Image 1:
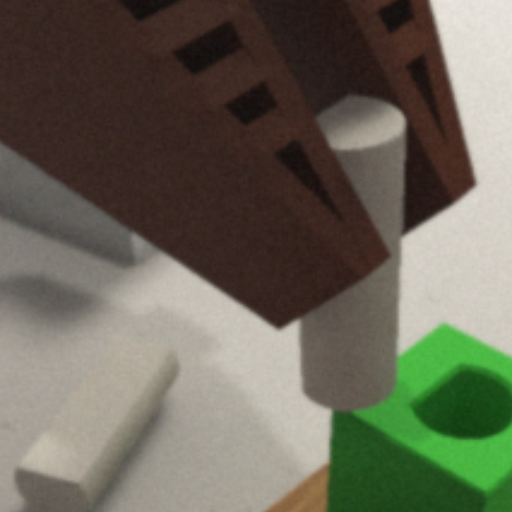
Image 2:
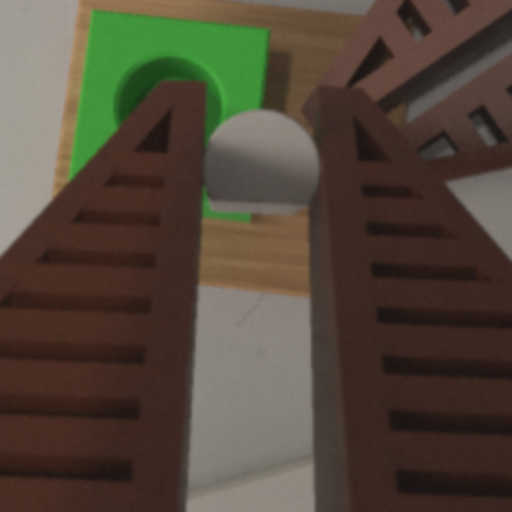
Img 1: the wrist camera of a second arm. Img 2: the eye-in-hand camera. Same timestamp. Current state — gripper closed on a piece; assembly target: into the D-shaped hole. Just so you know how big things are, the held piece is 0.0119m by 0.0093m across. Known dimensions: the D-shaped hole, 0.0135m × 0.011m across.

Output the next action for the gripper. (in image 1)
Swing the piece's back end 3.2° right, pivoting on its leading end. Turn it 4.3° clockwise, as seen from its back end. Move the piece 0.0145 m right and 0.0047 m away from the camera. Then push it straight in.
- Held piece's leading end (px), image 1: [347, 380]
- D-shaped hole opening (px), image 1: [463, 400]
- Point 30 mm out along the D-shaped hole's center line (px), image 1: [498, 186]
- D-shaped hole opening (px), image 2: [169, 106]
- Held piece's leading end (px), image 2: [253, 185]
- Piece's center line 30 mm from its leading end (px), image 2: [260, 170]
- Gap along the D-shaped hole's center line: 0.0051 m
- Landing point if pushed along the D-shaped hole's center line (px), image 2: [253, 189]
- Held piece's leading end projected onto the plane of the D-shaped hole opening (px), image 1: [345, 412]
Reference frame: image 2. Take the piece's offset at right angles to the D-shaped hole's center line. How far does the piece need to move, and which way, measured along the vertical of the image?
10.8 mm toward the top
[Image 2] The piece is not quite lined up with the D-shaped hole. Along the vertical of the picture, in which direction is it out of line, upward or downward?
Downward
